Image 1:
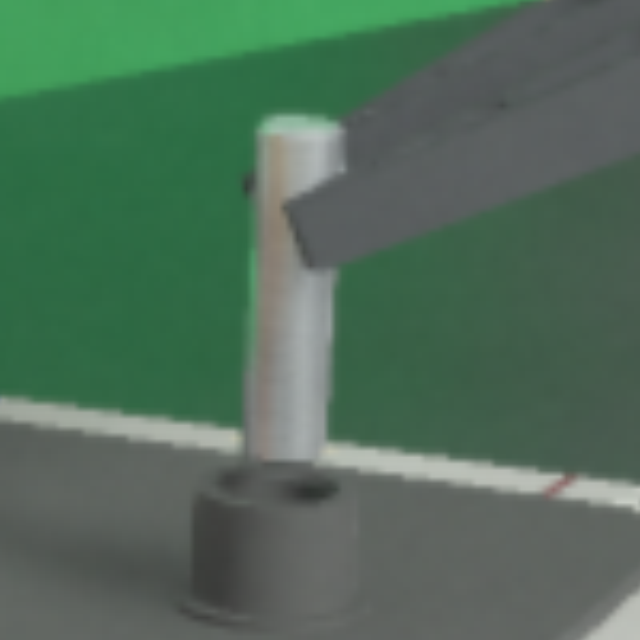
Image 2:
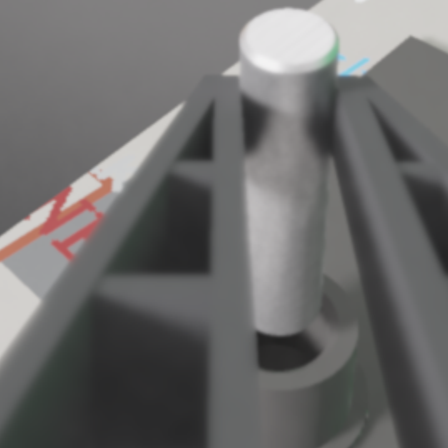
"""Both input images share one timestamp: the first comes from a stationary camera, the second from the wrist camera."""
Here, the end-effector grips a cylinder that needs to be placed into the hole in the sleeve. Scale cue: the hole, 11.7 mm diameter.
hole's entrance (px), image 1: (277,486)
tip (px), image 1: (282,455)
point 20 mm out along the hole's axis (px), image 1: (286,310)
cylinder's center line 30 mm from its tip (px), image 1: (297,190)
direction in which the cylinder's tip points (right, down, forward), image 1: [-0.10, 0.97, 0.23]
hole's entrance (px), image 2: (277,322)
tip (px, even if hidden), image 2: (278,304)
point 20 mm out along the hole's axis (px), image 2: (283,194)
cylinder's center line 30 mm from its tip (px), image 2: (287,96)
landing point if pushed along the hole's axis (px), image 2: (278,325)
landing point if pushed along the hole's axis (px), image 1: (281,485)
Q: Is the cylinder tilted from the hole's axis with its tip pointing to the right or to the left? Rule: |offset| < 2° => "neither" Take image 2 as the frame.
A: neither
